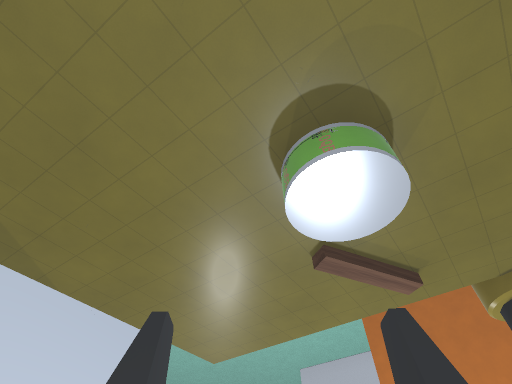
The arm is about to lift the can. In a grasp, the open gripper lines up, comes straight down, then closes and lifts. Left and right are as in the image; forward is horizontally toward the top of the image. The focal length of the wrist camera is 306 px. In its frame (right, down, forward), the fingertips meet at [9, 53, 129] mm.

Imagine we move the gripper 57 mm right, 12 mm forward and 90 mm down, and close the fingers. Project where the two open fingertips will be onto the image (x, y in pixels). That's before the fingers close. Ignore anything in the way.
[289, 167] and [434, 166]

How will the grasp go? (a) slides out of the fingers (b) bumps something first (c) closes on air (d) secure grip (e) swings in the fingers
c

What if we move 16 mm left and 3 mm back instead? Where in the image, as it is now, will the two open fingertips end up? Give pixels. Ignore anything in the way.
[134, 322] and [345, 319]

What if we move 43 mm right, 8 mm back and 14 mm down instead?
[271, 297] and [460, 294]
